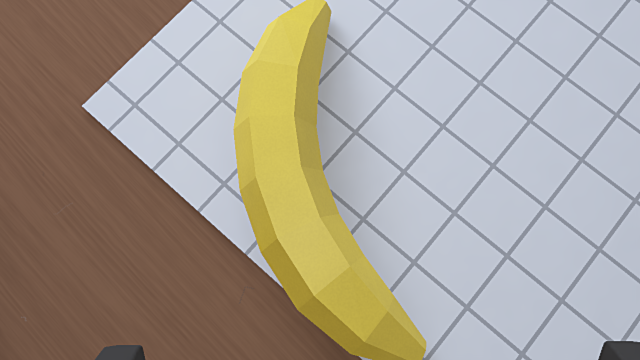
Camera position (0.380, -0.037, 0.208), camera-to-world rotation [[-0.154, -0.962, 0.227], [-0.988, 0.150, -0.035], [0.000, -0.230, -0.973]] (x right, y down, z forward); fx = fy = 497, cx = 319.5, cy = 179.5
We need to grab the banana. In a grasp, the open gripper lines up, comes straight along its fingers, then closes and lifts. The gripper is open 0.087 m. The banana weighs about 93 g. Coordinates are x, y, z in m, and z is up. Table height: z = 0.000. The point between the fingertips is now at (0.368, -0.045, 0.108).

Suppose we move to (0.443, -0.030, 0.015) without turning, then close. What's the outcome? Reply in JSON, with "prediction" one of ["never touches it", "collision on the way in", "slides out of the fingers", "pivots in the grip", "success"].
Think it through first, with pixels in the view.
Open fingertips: (173, 143) and (388, 141)
Their height above the table: 0.015 m
Way in: clear.
The fingers overlap it by 0.022 m from their tips.
Width at the pads: 0.034 m
Once gripped, the pads press on it about 10° from head-on.
Weight: about 93 g
Center of mass: (302, 176)
The pads can hold that.
Answer: {"prediction": "success"}

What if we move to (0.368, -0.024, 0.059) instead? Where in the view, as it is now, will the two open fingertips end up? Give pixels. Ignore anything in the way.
(130, 348) and (436, 346)

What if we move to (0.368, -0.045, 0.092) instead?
(170, 348) and (559, 345)

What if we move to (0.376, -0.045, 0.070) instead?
(191, 309) and (514, 306)

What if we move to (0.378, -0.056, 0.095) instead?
(211, 294) and (602, 291)

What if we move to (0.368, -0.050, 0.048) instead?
(229, 331) and (510, 329)

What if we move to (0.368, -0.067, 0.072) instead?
(274, 327) and (605, 324)

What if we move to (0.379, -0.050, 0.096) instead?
(181, 293) and (578, 290)
